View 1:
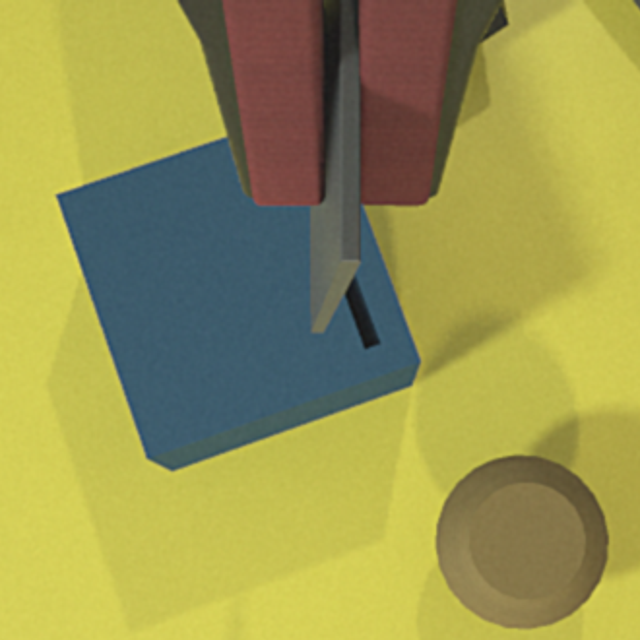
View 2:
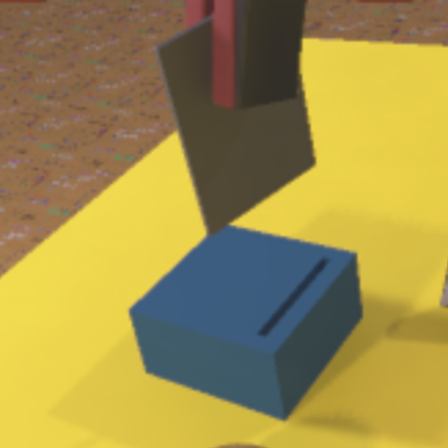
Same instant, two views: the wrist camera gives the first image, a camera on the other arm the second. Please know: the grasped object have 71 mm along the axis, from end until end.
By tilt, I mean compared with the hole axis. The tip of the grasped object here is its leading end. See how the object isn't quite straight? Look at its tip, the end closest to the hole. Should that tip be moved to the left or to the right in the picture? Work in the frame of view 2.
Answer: Left
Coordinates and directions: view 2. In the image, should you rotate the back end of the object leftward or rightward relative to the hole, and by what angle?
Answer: Rightward, 3°
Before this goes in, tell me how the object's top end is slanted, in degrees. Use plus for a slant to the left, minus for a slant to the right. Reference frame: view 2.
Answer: +3°
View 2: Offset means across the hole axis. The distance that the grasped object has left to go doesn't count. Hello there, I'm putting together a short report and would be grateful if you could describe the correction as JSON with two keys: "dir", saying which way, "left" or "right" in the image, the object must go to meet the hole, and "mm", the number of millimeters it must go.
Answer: {"dir": "right", "mm": 6}
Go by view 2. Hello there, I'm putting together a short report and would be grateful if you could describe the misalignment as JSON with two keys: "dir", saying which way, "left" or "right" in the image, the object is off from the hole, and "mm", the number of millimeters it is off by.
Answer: {"dir": "left", "mm": 6}
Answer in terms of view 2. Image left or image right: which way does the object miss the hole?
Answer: Image left
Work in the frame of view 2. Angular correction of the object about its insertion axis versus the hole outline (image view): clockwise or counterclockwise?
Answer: counterclockwise
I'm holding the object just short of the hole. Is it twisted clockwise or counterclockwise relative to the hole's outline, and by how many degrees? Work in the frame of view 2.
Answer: Clockwise, 20 degrees.
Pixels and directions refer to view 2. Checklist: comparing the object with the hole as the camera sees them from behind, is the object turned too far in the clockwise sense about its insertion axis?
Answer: Yes
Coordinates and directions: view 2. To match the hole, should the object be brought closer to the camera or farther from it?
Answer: Farther
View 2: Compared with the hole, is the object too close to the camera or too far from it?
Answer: Too close
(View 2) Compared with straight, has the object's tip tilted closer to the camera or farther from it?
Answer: Farther from the camera.
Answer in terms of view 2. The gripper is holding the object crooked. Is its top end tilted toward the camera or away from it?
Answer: toward
